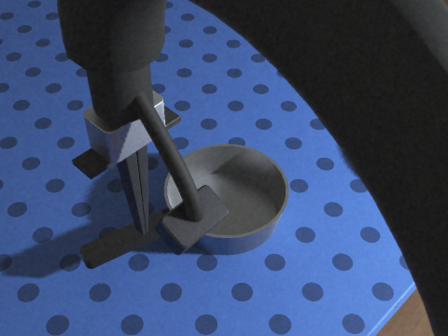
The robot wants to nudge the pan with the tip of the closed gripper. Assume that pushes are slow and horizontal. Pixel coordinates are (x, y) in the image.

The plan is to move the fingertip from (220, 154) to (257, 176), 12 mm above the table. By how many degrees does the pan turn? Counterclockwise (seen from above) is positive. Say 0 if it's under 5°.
-27
